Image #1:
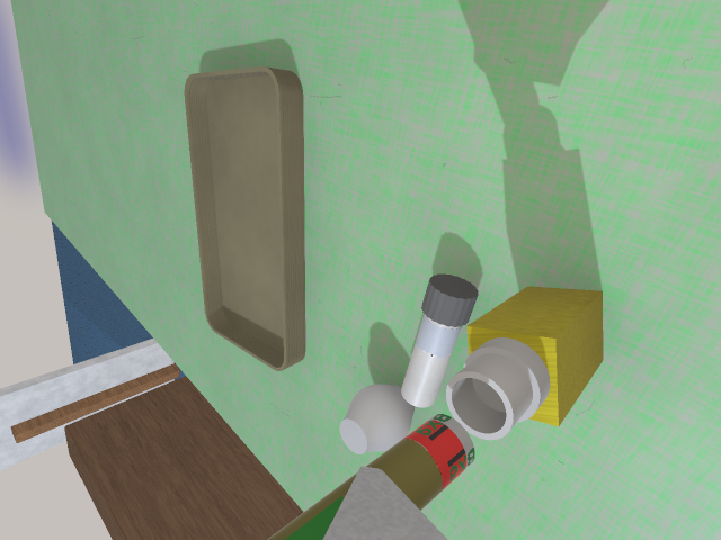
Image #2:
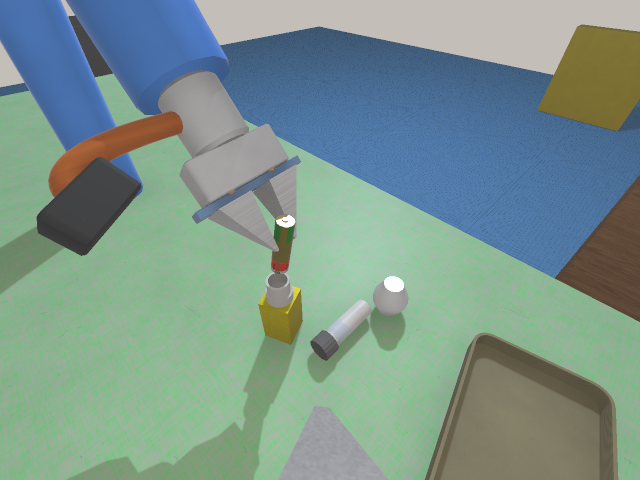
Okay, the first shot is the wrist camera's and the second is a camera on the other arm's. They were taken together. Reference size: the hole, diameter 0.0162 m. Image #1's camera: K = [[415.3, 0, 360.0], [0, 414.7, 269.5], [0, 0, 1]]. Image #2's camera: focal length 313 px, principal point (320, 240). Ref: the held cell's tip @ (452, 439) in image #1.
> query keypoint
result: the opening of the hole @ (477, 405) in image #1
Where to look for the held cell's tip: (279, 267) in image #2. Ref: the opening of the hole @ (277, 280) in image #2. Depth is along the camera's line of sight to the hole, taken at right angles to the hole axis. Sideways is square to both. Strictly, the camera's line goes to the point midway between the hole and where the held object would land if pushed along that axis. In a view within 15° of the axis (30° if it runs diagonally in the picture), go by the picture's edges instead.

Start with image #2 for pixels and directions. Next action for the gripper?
Tilt the held cell's tail end 9° left, pivoting on its tip. Move the held cell 2.9 mm left and 2.5 mm closer to the camera. Then push it straight in.
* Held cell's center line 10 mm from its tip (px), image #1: (426, 460)
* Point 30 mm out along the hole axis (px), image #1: (415, 466)
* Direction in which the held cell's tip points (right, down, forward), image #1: [0.76, -0.28, 0.59]
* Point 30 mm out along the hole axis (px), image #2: (274, 255)
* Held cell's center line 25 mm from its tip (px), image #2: (282, 245)
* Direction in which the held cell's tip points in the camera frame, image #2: [-0.17, 0.72, 0.67]
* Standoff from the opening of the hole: 12.2 mm
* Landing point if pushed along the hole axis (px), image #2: (280, 277)
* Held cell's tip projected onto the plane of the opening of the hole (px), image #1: (474, 416)

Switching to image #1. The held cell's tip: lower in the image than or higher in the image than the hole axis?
Lower

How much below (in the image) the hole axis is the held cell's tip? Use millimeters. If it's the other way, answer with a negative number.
1.5
